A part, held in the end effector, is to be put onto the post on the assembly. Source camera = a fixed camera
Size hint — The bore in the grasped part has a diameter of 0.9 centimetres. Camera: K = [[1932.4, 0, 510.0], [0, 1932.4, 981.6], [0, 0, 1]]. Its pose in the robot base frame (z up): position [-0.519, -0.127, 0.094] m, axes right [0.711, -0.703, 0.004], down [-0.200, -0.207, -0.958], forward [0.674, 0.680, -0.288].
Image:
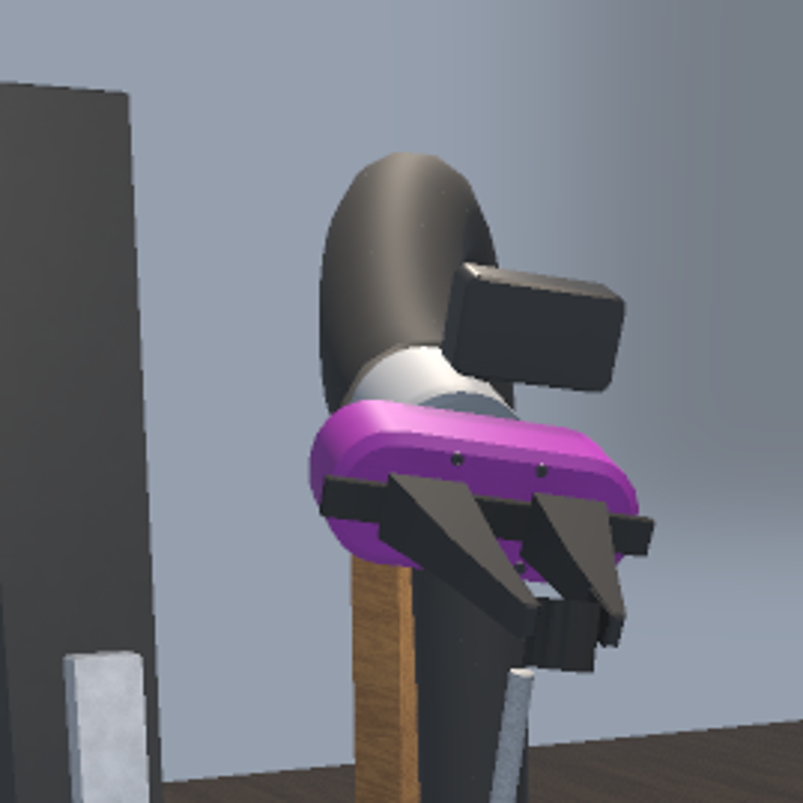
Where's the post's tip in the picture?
(522, 672)

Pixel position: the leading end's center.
(557, 669)

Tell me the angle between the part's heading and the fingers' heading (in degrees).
70

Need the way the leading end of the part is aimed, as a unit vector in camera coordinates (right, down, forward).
[-0.11, 0.98, 0.18]

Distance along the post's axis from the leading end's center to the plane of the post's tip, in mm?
4.9 mm

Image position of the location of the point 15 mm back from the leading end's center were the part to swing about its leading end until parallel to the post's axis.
(564, 627)

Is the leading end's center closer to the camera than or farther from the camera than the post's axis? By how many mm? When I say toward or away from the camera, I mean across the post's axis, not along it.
Hard to tell from this view: probably between 18.0 mm closer and 2.0 mm closer. I'd look again from closer, or from another side.

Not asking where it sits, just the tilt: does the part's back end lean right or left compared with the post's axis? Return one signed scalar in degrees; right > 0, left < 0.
-3

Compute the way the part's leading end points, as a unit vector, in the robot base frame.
[-0.15, 0.00, -0.99]

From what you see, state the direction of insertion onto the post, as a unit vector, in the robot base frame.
[0.00, 0.20, -0.98]

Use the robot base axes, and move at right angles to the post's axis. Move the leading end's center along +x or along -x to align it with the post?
-x

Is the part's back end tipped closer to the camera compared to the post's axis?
no

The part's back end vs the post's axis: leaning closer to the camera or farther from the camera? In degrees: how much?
14° farther
